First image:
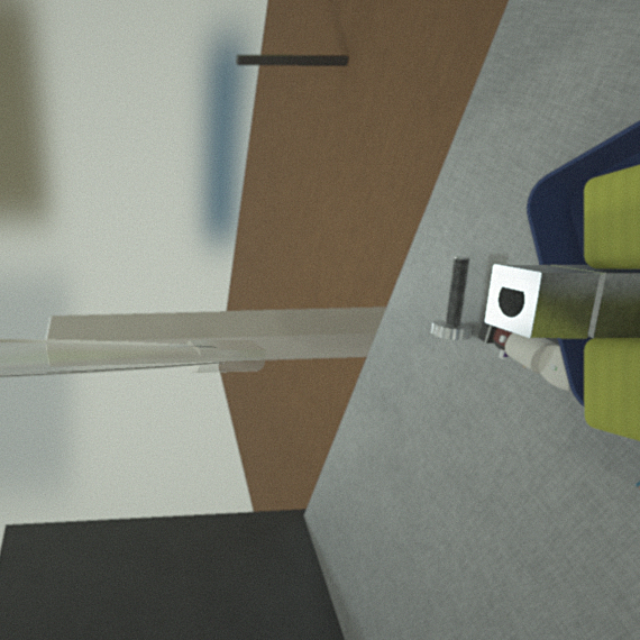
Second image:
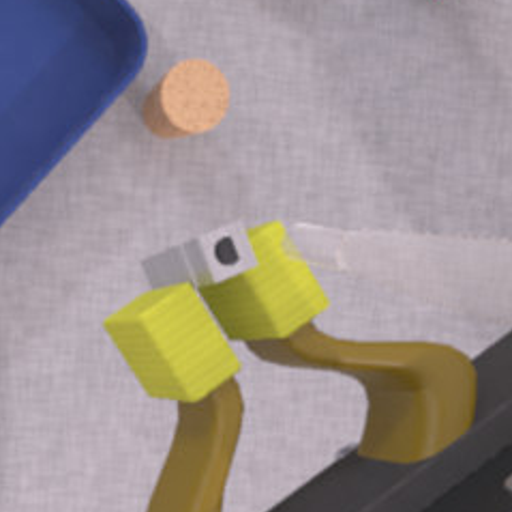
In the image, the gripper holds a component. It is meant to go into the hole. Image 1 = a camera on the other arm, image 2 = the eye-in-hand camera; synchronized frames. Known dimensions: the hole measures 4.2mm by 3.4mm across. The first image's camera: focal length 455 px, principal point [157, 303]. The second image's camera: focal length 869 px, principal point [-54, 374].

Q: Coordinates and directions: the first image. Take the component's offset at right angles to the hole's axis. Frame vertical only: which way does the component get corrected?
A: Toward the top
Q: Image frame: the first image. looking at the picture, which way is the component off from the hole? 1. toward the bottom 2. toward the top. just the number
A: 1
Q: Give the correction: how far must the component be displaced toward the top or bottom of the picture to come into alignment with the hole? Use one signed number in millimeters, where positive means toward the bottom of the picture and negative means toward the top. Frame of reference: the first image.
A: -6 mm
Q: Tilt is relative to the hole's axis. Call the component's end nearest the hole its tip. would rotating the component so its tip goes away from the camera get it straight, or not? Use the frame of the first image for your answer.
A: no
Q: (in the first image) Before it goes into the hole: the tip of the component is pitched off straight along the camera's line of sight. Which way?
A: Away from the lens
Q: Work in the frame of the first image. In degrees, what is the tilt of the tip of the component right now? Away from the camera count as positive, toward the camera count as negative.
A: +21°
